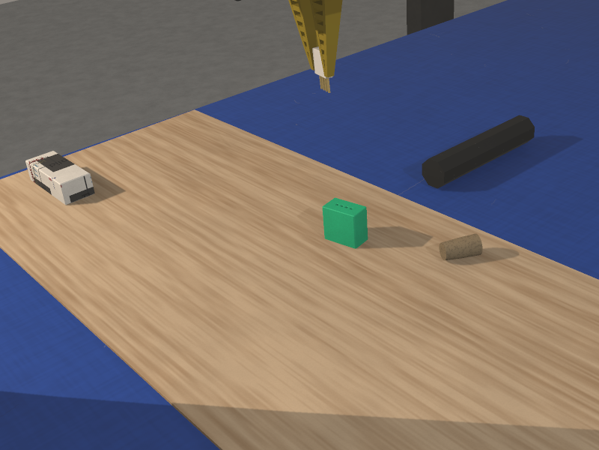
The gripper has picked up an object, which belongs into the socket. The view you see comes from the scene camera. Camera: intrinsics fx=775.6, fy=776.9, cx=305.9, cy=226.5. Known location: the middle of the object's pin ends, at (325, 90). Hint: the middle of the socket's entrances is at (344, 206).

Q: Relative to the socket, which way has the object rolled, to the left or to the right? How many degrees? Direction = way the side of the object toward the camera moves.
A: Left, 28°

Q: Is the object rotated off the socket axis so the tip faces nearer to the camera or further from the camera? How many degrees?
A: Nearer, 4°

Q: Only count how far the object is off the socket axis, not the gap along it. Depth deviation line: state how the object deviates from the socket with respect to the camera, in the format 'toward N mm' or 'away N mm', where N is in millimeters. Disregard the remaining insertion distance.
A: away 15.2 mm

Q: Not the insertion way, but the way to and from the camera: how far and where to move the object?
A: 15.2 mm closer to the camera
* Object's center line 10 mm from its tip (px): (323, 74)
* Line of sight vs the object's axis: 73°
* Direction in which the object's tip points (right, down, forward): [0.12, 0.89, 0.44]
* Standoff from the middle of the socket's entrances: 69.6 mm
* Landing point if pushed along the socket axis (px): (332, 195)
